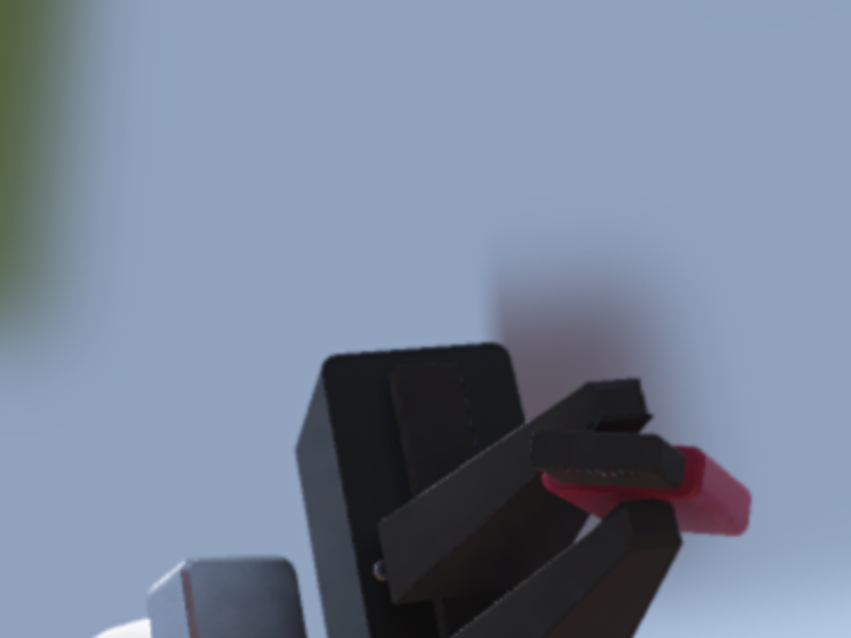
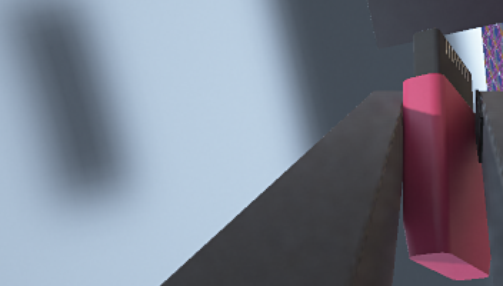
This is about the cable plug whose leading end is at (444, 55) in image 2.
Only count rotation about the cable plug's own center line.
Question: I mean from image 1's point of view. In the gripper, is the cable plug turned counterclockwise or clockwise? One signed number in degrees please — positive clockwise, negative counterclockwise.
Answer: 22

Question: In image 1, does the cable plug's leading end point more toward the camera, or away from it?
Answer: Toward

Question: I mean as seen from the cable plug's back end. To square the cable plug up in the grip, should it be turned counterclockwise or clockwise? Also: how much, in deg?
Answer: 22° clockwise

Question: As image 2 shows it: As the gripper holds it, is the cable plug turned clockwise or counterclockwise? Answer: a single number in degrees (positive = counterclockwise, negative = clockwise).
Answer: 22

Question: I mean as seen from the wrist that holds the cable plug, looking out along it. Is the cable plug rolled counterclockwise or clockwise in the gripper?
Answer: Counterclockwise
